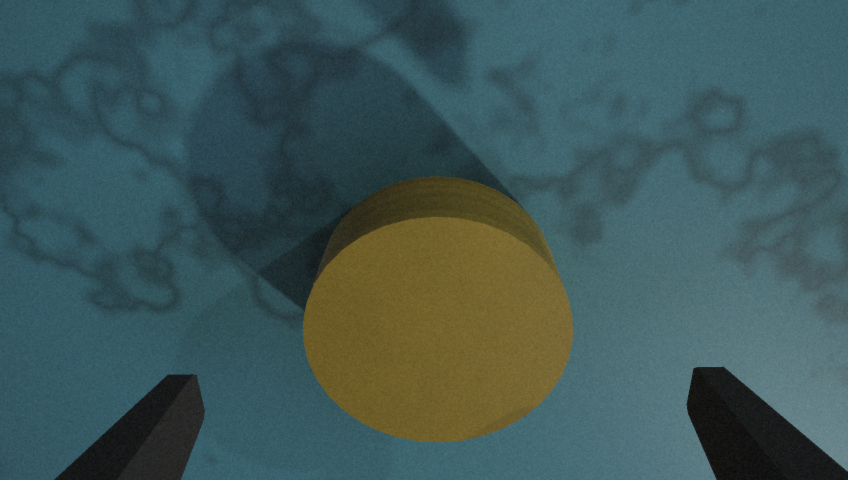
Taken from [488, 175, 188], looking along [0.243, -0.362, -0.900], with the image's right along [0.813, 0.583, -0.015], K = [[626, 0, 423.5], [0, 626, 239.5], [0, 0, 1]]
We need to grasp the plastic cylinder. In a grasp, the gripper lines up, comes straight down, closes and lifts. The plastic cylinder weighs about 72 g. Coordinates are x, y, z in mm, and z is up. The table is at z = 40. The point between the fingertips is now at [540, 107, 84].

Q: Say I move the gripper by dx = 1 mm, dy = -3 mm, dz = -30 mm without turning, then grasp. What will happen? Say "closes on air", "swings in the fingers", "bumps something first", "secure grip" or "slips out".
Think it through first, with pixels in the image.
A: Open fingertips: [237, 324] and [640, 318]
Their height above the table: 14 mm
Way in: clear.
The fingers overlap it by 11 mm from their tips.
Width at the pads: 63 mm
Once gripped, the pads press on it head-on.
Weight: about 72 g
Center of mass: [437, 311], 2 mm horizontally from the middle of where it's gripped
The pads can hold that.
Answer: secure grip

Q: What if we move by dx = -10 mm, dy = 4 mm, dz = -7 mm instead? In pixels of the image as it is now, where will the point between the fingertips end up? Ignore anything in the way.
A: [416, 334]

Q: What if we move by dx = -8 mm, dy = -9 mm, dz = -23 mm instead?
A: [391, 336]

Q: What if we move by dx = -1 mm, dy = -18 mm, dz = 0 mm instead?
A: [388, 439]

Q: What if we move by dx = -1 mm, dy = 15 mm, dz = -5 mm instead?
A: [483, 324]

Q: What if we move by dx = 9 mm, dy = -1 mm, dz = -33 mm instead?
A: [466, 327]
